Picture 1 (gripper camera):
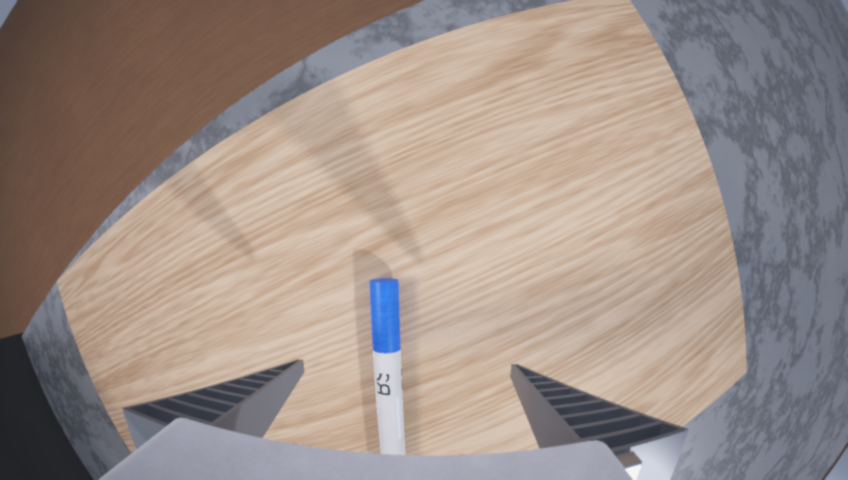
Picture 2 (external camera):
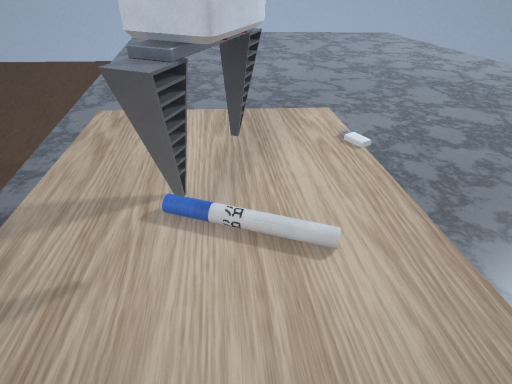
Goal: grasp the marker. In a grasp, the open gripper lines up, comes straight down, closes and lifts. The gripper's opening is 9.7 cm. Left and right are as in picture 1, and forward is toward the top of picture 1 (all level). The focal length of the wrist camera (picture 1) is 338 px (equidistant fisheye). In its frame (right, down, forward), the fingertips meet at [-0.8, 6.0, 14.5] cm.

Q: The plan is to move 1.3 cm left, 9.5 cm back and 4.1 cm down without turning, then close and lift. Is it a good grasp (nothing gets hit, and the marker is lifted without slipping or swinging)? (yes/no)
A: yes

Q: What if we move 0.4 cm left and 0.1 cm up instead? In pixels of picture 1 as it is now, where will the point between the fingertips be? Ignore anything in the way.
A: [396, 372]

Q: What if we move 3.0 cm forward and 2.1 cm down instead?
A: [407, 299]
